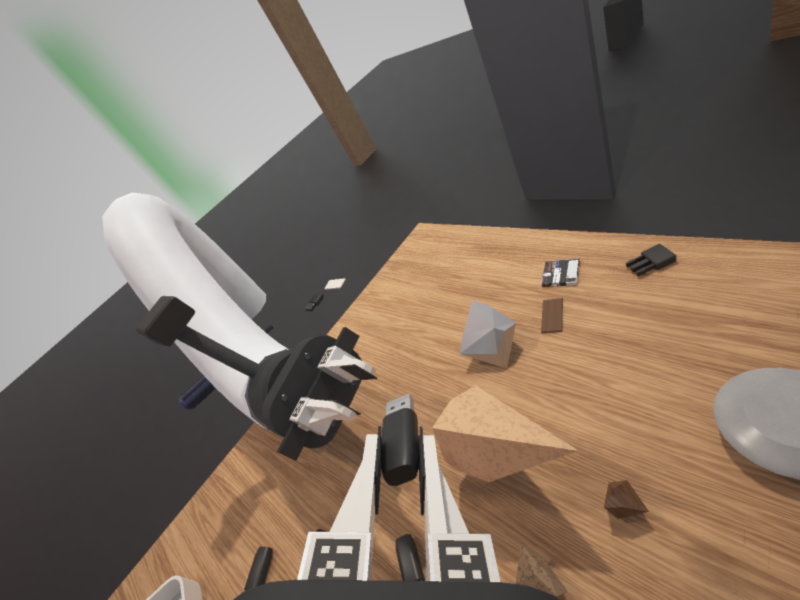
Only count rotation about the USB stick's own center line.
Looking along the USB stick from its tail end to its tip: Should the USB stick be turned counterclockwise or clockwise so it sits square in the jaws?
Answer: clockwise
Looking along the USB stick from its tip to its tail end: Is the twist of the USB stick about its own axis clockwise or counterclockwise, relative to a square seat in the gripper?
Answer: clockwise
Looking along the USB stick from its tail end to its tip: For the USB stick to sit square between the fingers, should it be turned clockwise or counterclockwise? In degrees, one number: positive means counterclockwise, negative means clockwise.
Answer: -27.8
